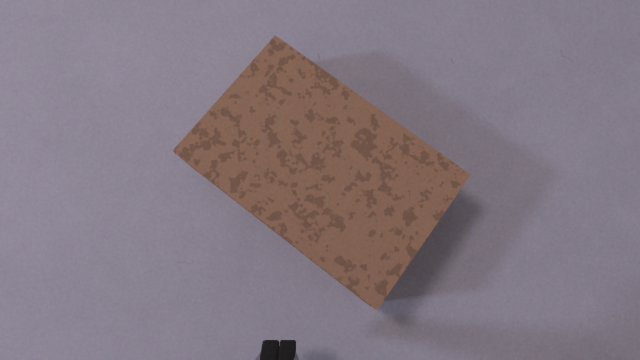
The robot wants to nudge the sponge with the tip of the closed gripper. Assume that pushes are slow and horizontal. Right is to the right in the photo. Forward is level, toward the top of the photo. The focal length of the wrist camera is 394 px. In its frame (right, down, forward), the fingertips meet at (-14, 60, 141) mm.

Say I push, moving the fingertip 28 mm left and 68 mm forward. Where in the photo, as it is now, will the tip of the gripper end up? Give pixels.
(211, 163)

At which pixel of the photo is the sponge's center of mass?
(321, 171)

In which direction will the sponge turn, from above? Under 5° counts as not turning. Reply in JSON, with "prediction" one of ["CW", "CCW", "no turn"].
{"prediction": "CW"}

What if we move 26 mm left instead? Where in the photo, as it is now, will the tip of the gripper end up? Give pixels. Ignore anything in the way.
(205, 348)

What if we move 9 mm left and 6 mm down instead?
(255, 345)
